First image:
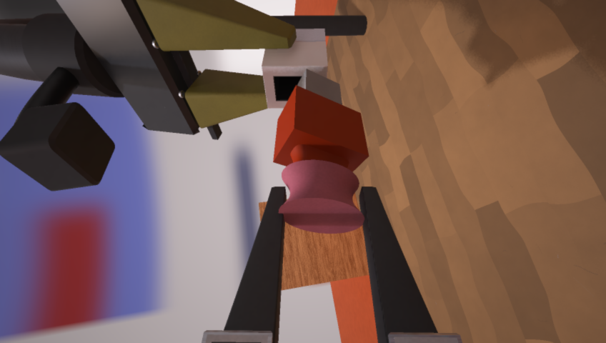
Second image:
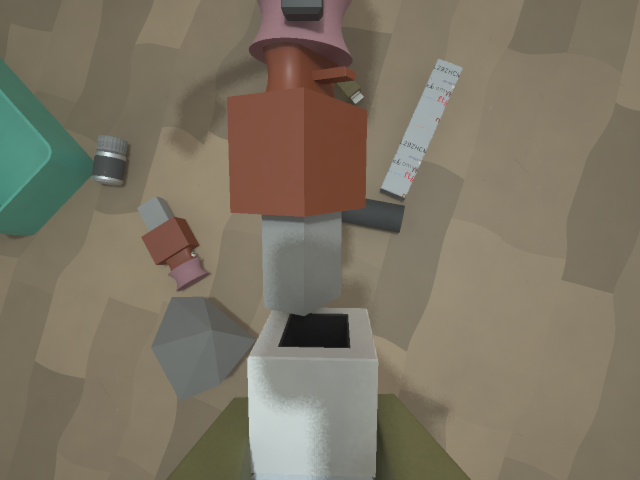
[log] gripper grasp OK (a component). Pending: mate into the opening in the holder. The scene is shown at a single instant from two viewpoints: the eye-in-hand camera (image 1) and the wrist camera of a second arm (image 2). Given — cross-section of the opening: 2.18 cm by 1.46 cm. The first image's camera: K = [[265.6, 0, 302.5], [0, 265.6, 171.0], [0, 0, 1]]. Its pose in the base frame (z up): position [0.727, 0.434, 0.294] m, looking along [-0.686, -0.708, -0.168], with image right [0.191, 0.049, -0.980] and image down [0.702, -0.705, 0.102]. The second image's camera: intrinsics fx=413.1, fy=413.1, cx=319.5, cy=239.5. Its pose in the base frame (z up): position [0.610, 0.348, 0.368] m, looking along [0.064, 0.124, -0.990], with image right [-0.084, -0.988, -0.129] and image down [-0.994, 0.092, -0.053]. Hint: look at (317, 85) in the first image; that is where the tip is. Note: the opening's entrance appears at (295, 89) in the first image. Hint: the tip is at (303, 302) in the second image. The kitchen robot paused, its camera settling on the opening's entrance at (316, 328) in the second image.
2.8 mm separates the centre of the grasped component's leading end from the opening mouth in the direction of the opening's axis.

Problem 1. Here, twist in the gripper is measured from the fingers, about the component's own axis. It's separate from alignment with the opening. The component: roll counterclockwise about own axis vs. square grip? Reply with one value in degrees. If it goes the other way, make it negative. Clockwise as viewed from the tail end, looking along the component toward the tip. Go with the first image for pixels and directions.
-27
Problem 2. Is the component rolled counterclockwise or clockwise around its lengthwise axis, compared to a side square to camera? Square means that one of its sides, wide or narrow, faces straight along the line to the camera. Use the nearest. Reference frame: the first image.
Clockwise
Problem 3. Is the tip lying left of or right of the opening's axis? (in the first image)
Right
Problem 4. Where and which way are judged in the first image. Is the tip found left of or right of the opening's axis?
Right
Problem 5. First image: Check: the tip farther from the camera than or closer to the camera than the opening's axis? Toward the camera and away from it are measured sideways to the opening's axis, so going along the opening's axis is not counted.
Closer
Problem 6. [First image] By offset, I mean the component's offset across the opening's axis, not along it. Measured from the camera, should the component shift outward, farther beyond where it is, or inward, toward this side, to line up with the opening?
Outward
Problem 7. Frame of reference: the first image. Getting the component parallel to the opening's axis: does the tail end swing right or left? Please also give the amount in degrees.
0°
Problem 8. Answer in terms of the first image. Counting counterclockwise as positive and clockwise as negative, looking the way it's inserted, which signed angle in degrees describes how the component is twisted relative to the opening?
-27°
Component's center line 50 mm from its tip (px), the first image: (320, 156)
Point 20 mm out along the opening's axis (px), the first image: (294, 112)
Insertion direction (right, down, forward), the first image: [0.01, -0.78, 0.62]
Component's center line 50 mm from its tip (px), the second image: (303, 109)
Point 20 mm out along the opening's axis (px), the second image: (316, 246)
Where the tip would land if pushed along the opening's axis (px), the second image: (304, 312)
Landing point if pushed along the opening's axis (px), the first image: (317, 82)
